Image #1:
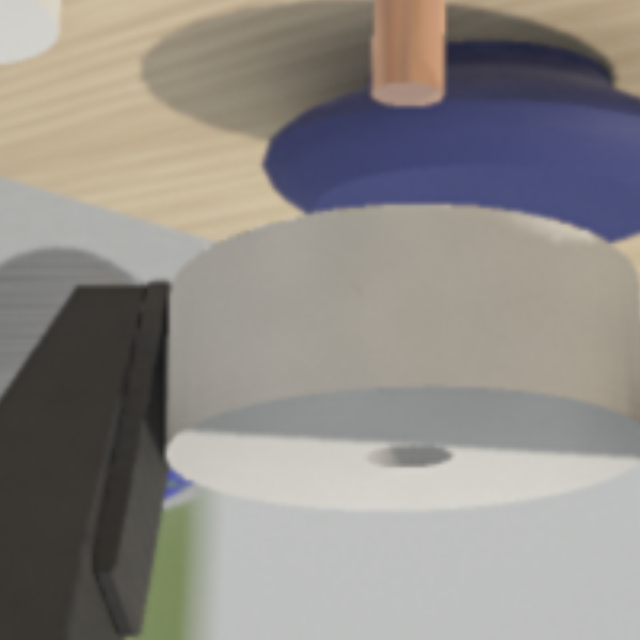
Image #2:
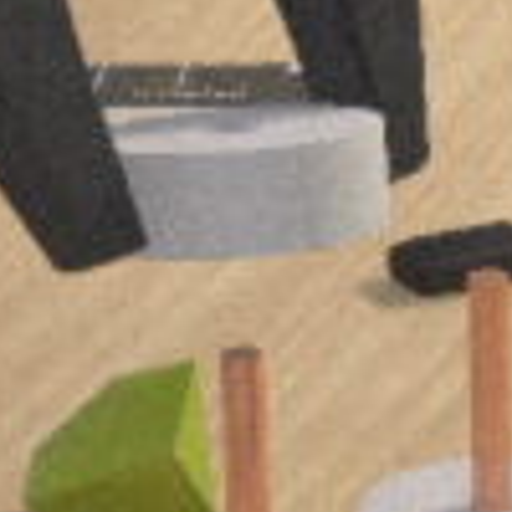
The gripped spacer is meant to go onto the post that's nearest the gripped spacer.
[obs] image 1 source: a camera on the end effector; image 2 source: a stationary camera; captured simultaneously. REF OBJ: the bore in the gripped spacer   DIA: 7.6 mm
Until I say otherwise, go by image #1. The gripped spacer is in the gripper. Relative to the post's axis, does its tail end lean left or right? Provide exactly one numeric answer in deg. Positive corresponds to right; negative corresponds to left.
2.7

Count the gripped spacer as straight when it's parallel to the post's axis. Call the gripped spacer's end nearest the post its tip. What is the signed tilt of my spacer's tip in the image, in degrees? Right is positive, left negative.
-2.7°

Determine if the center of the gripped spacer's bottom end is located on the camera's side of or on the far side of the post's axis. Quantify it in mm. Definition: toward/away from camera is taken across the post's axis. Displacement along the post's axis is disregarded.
Far side, 1.1 mm

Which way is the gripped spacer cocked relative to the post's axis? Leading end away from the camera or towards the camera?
Away

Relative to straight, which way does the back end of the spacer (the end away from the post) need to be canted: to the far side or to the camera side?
Far side
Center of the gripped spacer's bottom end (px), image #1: [404, 296]
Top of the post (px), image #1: [407, 94]
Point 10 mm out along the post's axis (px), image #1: [404, 201]
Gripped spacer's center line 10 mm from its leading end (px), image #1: [407, 403]
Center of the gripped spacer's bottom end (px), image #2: [242, 232]
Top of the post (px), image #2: [241, 354]
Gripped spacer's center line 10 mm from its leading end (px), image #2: [236, 162]
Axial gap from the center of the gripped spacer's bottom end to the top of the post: 18.4 mm
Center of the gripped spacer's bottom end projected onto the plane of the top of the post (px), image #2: [247, 355]
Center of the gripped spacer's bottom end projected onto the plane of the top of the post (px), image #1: [409, 98]
